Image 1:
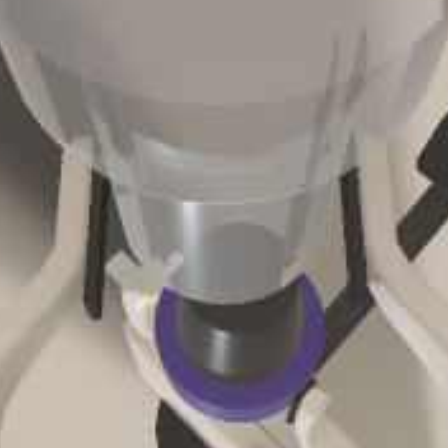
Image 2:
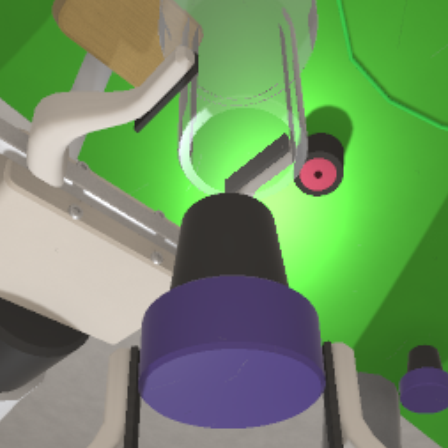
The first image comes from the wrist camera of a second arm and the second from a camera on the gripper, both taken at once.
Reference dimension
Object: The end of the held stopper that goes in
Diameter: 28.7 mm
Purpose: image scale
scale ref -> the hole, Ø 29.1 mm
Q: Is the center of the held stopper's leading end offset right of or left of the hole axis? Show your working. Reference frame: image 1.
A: Tip at [241, 276], hole at [224, 206]
Gap along the axis ≈ 26.2 mm
Pushed straight in, it lands at [242, 223]
Its miss has a component of 18.6 px right
Scale that way ≈ 5.78 px/mm
Offset = 18.6 / 5.78 = 3.2 mm
Final answer: right
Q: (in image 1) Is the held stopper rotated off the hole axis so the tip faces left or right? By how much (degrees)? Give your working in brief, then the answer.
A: Tip at [241, 276]
30 mm back along its center line: [239, 321]
If it were straight, that would be at [239, 321]
The difference has a component of 0.0 px left
At about 4.28 px/mm, that's 0.0 / 4.28 = 0.0 mm
Its back end leans asin(0.0 / 30) = 0° that way
Final answer: 0°
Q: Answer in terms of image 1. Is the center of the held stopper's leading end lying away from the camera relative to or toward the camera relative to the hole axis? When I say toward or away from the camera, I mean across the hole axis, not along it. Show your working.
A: Image 1: tip at [241, 276], hole at [224, 206]
Image 2: tip at [228, 228], hole at [242, 154]
Let g be the gap along the axis, d the offset away from image 1's camera, and s the offset to the right in image 1
s ≈ 3.2 mm
In image 1 it looks 14.0 mm out along the axis: 0.43 g - 0.9 d + 0.02 s = 14.0
In image 2 it looks 17.0 mm out along the axis: 0.65 g - 0.52 d - 0.55 s = 17.0
Solving: g = 26.7 mm, d = -2.7 mm
Final answer: toward
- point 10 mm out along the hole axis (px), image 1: [224, 229]
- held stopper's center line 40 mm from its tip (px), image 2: [231, 366]
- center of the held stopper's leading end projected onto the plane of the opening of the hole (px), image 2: [226, 155]
